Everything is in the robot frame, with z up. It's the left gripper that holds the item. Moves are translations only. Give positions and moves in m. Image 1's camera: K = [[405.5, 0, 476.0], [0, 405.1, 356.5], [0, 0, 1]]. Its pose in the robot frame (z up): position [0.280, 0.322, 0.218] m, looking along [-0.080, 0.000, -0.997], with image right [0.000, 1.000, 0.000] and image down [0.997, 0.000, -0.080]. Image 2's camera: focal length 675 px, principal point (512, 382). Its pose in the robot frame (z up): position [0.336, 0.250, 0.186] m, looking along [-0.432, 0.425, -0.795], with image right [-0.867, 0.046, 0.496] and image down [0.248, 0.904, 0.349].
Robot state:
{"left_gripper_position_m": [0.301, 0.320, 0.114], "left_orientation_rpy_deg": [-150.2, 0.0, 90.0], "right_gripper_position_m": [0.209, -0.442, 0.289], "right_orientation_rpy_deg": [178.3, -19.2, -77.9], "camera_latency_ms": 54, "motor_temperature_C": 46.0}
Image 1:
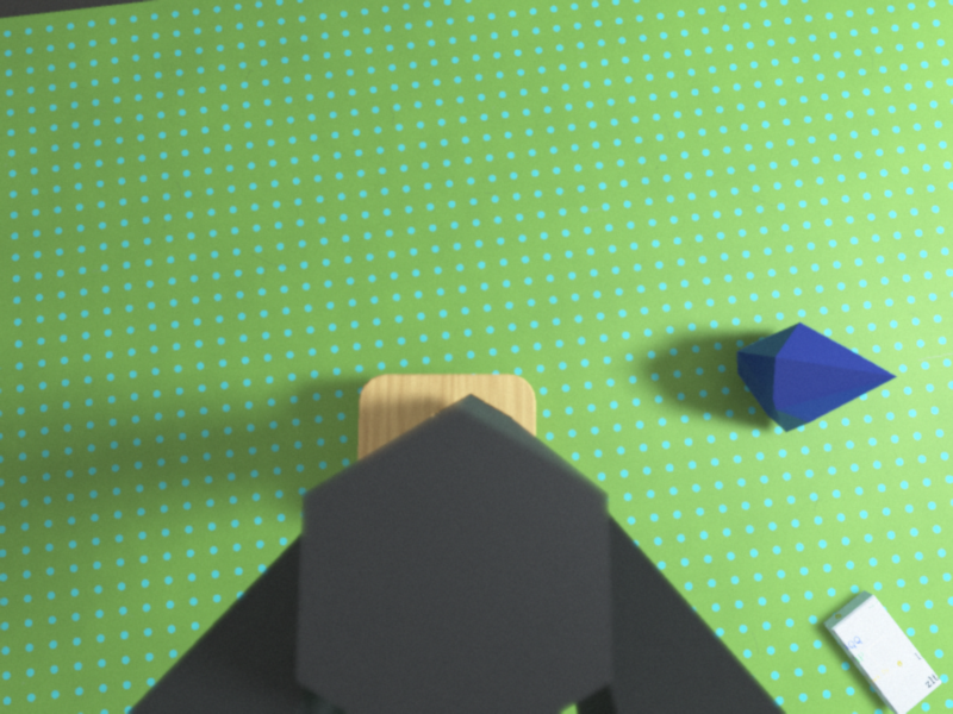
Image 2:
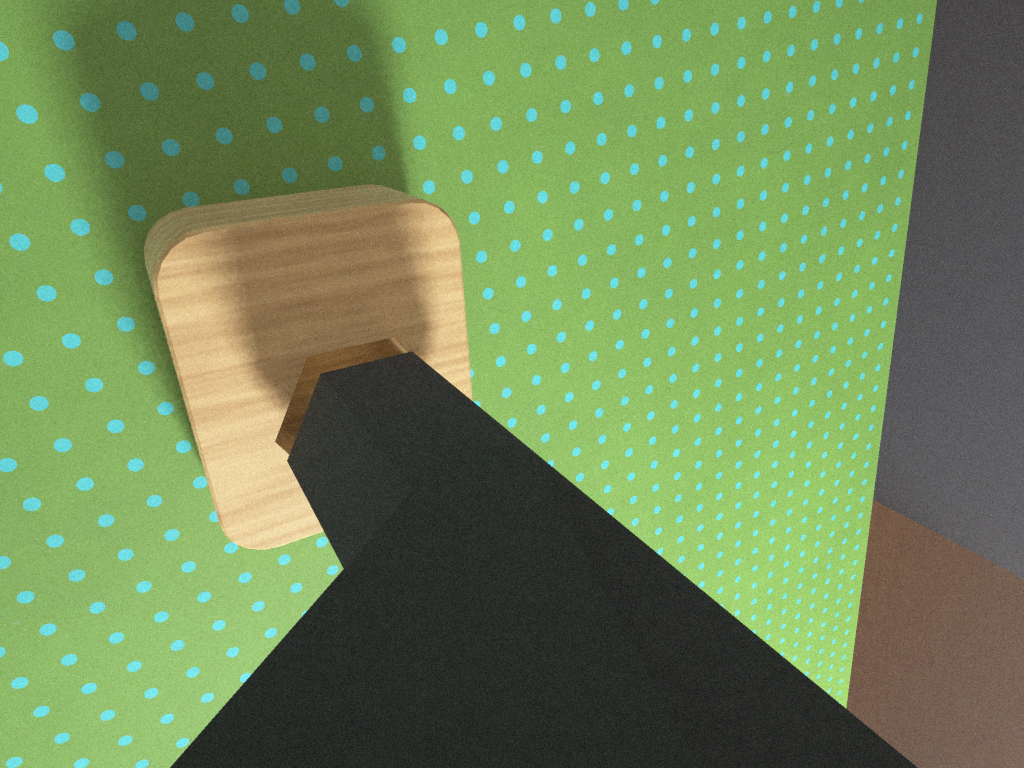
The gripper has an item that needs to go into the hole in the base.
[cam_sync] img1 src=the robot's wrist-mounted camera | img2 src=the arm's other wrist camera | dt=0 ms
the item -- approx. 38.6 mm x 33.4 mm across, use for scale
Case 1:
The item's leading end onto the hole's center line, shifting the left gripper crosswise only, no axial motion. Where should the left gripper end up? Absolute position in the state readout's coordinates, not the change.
[0.301, 0.320, 0.114]

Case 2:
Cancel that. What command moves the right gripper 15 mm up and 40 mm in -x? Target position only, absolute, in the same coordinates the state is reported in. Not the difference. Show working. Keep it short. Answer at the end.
Now at [0.209, -0.442, 0.289]
Move by [-0.040, 0.000, 0.015]
x: 0.209 - 0.040 = 0.169
y: -0.442 + 0.000 = -0.442
z: 0.289 + 0.015 = 0.304
So: [0.169, -0.442, 0.304]
